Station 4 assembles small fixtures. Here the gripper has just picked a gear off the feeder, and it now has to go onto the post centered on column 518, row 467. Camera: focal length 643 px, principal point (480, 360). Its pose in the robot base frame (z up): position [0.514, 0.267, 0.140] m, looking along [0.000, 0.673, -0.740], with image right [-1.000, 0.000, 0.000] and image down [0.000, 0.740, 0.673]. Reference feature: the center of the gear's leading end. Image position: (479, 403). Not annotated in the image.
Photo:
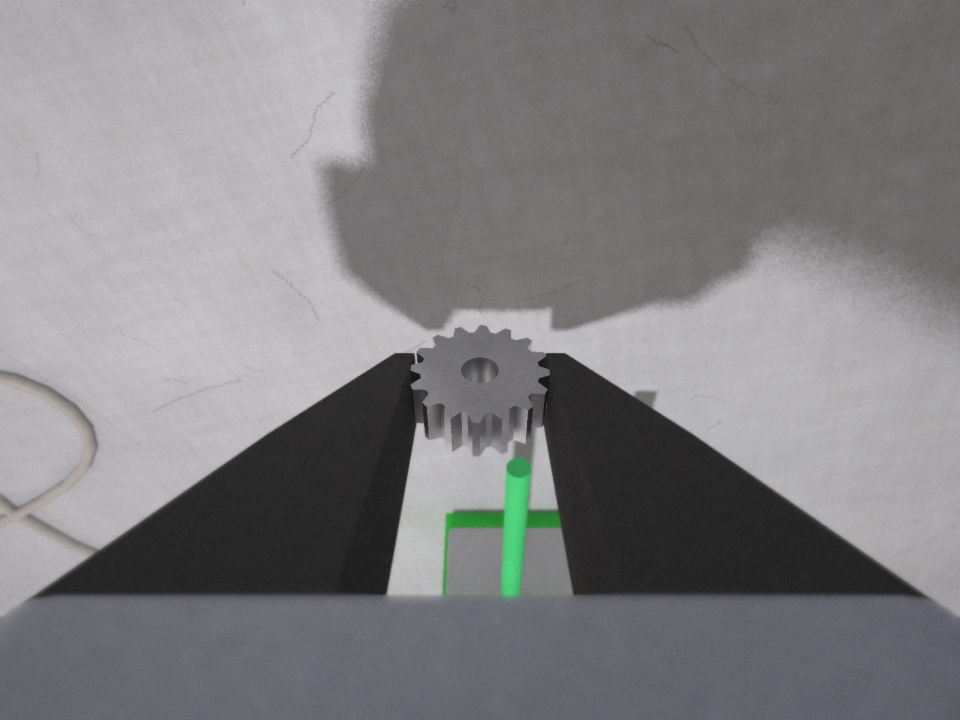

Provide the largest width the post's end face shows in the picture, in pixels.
25

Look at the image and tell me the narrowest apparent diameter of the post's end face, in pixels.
20

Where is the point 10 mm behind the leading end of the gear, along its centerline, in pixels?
(479, 371)

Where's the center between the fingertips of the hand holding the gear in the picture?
(480, 385)

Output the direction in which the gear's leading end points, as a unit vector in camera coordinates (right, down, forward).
[0.00, 0.74, 0.67]

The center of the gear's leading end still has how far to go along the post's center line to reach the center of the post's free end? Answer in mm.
32.7 mm

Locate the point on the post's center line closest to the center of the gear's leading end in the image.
(524, 379)

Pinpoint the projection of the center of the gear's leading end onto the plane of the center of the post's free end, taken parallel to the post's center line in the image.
(479, 492)

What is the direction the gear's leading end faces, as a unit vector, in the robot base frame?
[0.00, 1.00, 0.00]

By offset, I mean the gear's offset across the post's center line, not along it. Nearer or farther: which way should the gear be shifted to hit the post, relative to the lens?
Farther

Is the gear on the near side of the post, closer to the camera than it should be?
Yes

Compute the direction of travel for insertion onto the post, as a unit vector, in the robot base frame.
[0.00, 1.00, 0.00]

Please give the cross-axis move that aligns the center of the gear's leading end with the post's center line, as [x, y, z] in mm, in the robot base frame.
[-10.3, 0.0, -7.9]
